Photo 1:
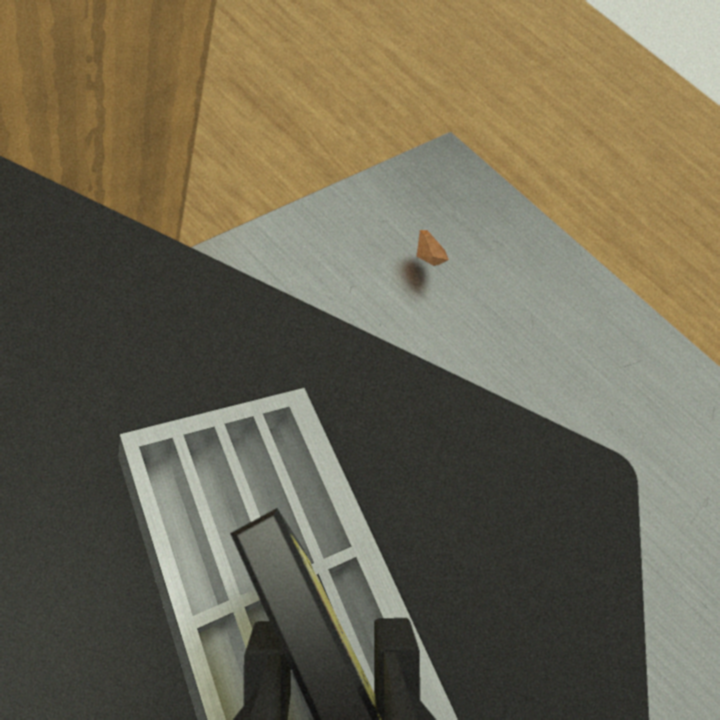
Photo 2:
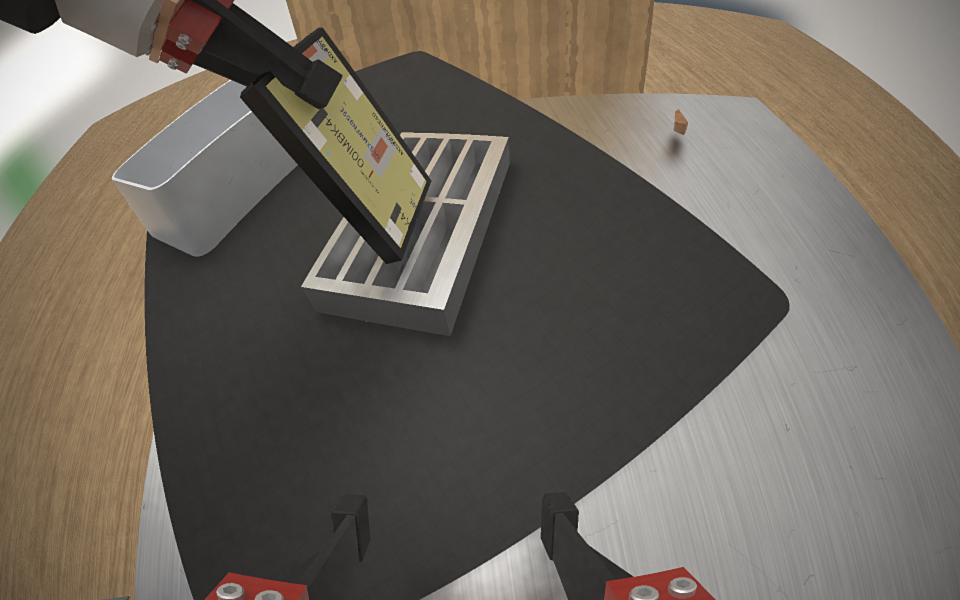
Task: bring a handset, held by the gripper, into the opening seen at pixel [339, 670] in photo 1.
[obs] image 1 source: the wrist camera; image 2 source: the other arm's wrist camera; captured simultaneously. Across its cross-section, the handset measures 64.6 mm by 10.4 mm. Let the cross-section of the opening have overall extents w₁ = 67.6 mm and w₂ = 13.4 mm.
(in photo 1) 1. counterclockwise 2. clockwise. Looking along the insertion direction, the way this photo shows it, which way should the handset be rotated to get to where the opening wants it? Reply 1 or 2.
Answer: 2
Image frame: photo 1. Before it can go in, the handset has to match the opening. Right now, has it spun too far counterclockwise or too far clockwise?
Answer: counterclockwise
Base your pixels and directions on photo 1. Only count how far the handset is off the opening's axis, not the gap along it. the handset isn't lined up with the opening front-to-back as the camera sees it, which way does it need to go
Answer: back, away from the camera
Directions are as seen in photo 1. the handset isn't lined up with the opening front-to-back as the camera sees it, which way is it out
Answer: forward, toward the camera
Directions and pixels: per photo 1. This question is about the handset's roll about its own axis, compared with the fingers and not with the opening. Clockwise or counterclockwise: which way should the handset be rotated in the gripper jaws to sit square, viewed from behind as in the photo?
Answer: Clockwise
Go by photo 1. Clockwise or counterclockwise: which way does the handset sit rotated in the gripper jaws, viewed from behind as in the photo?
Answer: Counterclockwise
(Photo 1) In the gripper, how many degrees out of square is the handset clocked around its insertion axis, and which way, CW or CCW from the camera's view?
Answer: 28° CCW
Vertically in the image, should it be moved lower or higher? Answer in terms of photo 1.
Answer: Lower
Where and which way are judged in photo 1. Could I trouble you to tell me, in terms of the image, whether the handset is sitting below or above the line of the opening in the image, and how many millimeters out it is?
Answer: Above, 11.4 mm
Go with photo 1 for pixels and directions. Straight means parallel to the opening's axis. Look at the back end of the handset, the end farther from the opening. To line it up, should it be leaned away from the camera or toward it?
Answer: Away
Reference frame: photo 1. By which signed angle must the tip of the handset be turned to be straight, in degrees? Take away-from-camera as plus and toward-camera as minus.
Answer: -21°
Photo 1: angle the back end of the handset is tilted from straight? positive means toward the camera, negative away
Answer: +21°
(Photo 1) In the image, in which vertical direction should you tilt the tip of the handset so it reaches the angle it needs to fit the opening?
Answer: Down
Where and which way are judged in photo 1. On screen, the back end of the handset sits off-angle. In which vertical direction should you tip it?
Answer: Up
